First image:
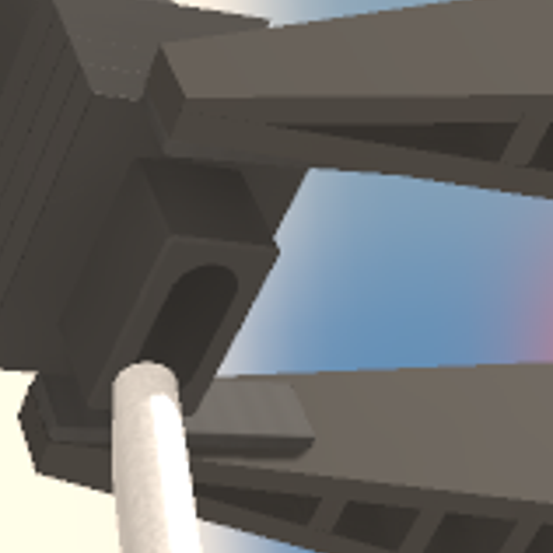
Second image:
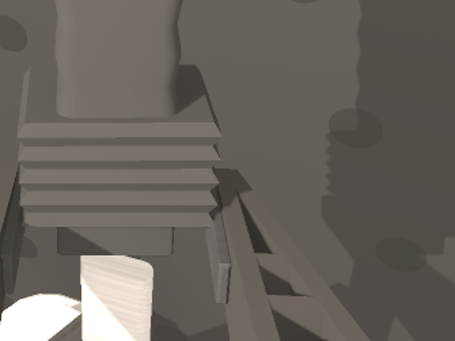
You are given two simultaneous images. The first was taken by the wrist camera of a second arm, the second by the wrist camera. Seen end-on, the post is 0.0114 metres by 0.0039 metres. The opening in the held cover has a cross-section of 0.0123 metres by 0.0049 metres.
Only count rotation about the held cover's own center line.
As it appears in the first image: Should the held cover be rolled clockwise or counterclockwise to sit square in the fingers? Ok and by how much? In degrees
3° counterclockwise
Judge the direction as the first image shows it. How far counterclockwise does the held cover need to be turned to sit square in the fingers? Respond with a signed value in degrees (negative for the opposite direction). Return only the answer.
3
